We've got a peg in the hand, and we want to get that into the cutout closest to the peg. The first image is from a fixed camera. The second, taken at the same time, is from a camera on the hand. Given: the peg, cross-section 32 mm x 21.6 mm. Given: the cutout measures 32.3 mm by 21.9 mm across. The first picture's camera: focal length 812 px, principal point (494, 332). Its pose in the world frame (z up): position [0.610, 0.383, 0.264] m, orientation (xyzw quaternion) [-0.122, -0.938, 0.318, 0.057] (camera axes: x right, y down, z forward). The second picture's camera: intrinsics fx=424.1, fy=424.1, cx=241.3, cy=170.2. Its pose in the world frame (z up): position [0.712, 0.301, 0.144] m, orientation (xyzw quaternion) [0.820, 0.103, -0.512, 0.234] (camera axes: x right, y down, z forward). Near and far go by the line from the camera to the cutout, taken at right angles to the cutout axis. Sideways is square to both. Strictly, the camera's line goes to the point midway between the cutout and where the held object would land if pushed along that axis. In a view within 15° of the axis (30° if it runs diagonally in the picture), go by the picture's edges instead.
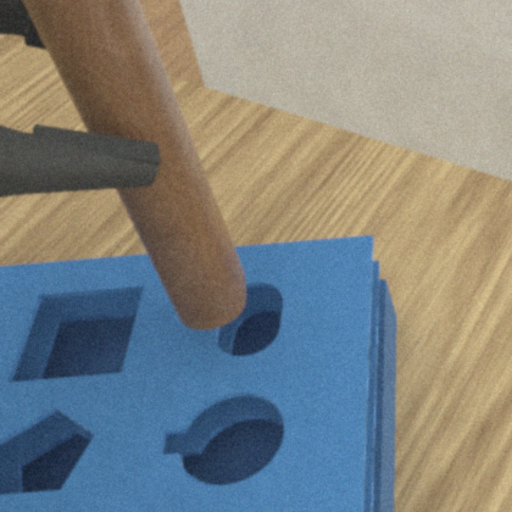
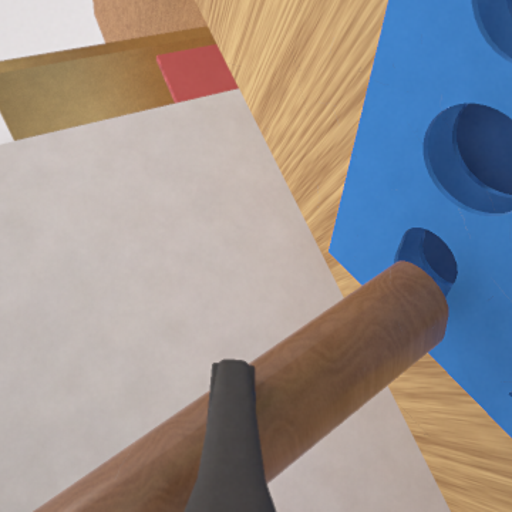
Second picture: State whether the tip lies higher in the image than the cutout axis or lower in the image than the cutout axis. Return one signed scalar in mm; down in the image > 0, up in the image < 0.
8

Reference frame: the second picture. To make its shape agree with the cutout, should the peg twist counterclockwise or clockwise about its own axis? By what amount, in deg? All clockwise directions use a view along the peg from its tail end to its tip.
clockwise, 9°

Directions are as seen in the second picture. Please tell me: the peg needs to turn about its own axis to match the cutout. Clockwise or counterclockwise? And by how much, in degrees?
clockwise, 9°

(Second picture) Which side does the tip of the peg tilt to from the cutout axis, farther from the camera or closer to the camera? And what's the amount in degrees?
closer, 6°

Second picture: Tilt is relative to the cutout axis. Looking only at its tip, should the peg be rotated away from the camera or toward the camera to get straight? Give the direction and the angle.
Away from the camera, 6°

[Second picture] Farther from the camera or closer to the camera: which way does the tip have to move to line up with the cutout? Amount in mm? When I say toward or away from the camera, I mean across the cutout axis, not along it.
farther, 3 mm

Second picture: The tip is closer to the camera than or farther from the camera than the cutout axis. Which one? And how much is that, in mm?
closer, 3 mm
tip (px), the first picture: (212, 295)
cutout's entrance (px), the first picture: (249, 317)
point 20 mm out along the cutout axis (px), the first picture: (231, 279)
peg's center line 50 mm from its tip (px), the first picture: (157, 168)
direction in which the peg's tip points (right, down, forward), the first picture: [0.07, 0.69, 0.72]
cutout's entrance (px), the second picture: (423, 267)
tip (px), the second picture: (416, 302)
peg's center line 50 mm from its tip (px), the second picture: (291, 396)
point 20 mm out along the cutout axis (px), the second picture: (382, 293)
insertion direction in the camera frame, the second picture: [0.85, -0.33, 0.42]
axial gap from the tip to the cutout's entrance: 13 mm
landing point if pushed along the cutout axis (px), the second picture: (443, 284)
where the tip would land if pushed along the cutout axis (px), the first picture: (225, 320)

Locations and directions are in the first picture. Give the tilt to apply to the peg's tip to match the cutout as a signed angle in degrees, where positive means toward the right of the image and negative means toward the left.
+3°

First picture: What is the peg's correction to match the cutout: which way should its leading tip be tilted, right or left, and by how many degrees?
Right, 3 degrees
